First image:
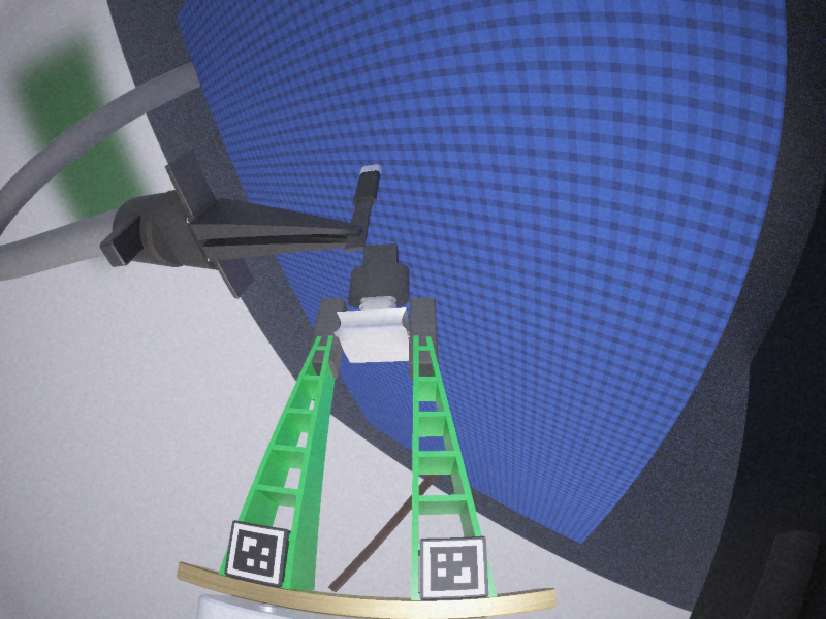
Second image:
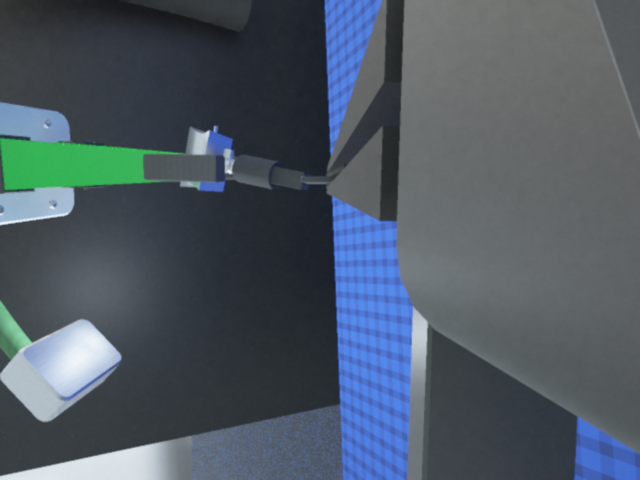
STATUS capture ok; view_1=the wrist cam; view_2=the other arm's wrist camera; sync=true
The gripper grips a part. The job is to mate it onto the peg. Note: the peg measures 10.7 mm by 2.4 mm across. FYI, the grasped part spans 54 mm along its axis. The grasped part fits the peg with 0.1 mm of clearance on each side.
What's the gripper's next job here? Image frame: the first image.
Swing the part's back end 11° closer to the camera, pivoting on its leading end. Twist it 2° counterclockwise, as seen from its back end. Move the part 13.2 mm left and 4.1 mm farther from the camera. Then push it straight on.

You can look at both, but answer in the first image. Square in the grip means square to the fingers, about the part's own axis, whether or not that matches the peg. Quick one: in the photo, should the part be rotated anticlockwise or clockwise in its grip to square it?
It should be rotated clockwise in its grip.
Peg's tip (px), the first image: (354,250)
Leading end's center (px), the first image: (381,249)
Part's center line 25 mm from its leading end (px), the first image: (378,290)
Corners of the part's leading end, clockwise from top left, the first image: (364,245), (396,242), (398,253), (367,255)
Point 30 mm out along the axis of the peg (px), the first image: (346,290)
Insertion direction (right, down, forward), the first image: [-0.01, -0.71, 0.70]
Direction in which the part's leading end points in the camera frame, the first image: [0.00, -0.83, 0.55]
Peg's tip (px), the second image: (303,180)
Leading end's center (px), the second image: (306,181)
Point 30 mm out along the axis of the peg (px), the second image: (236,179)
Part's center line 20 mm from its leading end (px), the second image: (264,173)
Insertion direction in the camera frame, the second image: [0.98, 0.03, -0.21]
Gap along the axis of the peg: 1.8 mm
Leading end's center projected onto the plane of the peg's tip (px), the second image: (310,181)
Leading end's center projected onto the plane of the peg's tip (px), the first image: (381,247)

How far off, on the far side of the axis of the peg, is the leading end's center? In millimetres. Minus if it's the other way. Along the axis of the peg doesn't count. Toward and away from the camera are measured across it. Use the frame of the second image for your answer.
13.8

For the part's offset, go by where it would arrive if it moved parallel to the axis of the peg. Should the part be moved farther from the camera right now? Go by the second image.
No

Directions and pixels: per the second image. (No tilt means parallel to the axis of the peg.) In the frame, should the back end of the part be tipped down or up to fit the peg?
down

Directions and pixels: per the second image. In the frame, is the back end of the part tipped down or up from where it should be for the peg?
up
